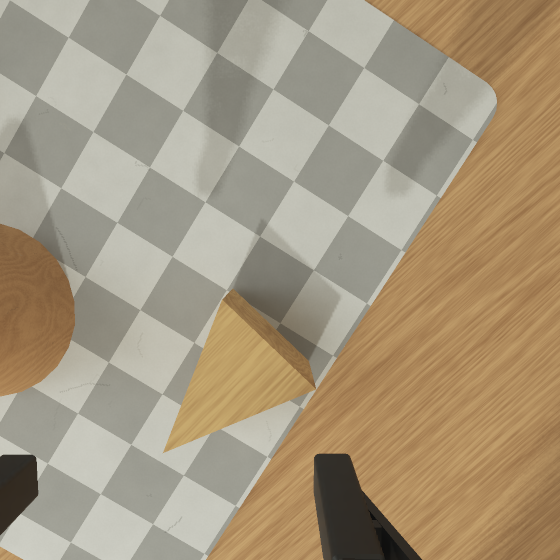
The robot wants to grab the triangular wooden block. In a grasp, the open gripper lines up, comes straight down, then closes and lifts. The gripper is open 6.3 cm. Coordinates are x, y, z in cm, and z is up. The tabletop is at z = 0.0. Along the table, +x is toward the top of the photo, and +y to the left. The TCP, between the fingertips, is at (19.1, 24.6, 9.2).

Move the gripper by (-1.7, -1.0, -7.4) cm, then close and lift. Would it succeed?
Yes.

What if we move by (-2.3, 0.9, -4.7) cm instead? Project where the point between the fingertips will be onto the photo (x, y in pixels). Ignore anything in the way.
(184, 464)

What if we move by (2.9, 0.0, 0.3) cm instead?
(170, 354)

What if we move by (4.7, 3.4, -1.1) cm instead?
(47, 266)

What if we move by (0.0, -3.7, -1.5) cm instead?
(331, 444)
